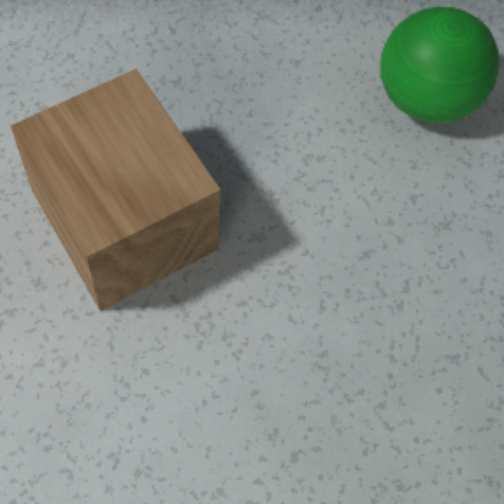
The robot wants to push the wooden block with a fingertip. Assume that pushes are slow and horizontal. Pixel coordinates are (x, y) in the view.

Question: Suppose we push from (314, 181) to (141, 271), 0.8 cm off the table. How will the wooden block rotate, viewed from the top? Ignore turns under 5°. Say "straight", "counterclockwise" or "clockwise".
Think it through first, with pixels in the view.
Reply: In the view, it goes mostly left.
The center of mass is at (118, 190). Projected to the push's height, it's at (121, 209).
The push's line passes below the center of mass.
Pushing left, below the center of mass, turns it clockwise.
Answer: clockwise
